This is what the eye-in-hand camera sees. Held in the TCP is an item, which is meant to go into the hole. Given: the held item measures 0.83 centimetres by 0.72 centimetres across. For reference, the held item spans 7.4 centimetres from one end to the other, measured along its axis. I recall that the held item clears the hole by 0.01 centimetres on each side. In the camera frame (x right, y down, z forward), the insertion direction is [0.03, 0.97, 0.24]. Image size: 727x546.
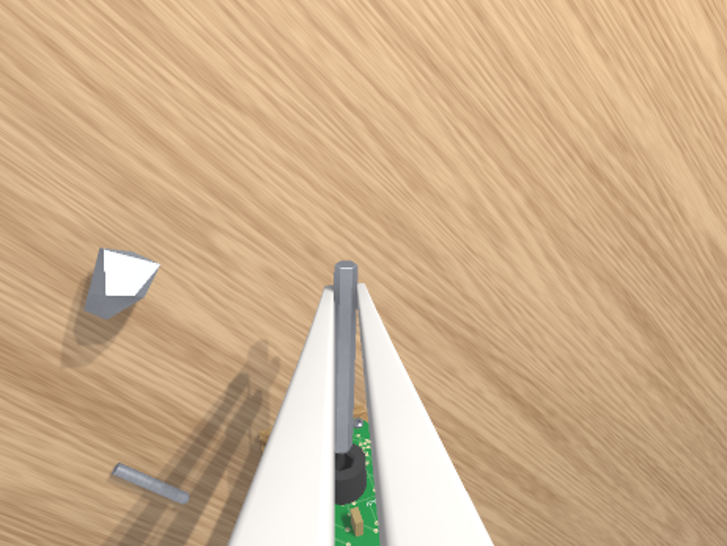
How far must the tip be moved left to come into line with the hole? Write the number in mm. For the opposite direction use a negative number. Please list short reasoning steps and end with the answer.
Tip at (341, 446), hole at (342, 460)
Gap along the axis ≈ 5.5 mm
Pushed straight in, it lands at (342, 458)
Its miss has a component of 0.3 px right
Scale that way ≈ 2.64 px/mm
Offset = 0.3 / 2.64 = 0.1 mm
Final answer: 0.1
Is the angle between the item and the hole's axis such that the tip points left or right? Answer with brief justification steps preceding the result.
Tip at (341, 446)
50 mm back along its center line: (344, 326)
If it were straight, that would be at (335, 328)
The difference has a component of 9.6 px right
At about 2.83 px/mm, that's 9.6 / 2.83 = 3.4 mm
Its tail end leans asin(3.4 / 50) = 4° that way, so its tip points left
Final answer: Left
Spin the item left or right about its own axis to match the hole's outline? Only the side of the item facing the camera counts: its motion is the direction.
Right
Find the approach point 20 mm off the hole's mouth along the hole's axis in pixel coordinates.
(339, 415)
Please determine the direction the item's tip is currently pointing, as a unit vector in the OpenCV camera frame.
[-0.04, 0.98, 0.22]
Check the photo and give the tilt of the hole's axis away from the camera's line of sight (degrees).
46 degrees
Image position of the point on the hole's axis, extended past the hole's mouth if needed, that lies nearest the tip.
(341, 447)
